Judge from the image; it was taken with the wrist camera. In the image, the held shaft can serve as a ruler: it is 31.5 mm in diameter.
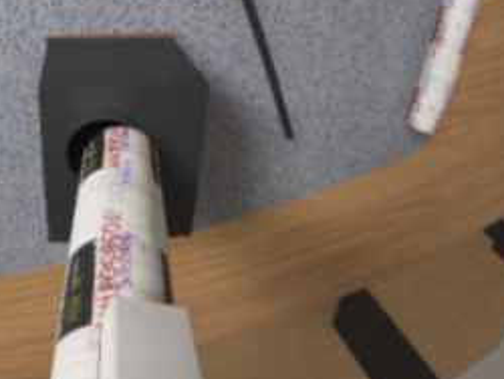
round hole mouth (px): (103, 153)
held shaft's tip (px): (120, 159)
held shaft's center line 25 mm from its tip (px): (120, 192)
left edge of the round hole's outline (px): (66, 159)
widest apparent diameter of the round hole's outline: 76 px
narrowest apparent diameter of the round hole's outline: 65 px
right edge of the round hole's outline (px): (141, 147)
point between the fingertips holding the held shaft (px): (118, 376)
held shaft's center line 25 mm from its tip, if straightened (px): (127, 192)
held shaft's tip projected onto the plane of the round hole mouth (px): (119, 154)

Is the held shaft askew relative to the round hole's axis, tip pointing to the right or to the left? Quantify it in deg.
6° right

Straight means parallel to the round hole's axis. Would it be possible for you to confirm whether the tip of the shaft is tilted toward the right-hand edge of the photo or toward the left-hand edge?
It is tilted toward the right-hand edge.

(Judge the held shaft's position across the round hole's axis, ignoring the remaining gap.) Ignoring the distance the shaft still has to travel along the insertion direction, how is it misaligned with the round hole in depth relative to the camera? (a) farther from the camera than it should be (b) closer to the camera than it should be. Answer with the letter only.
a

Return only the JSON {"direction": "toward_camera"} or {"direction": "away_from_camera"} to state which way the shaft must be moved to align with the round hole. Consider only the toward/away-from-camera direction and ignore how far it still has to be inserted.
{"direction": "toward_camera"}

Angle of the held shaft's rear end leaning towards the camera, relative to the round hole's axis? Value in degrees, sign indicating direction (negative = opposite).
1

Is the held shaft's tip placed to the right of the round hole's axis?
yes

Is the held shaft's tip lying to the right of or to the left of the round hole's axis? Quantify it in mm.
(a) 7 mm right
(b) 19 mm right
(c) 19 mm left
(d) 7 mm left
a
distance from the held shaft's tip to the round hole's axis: 7 mm
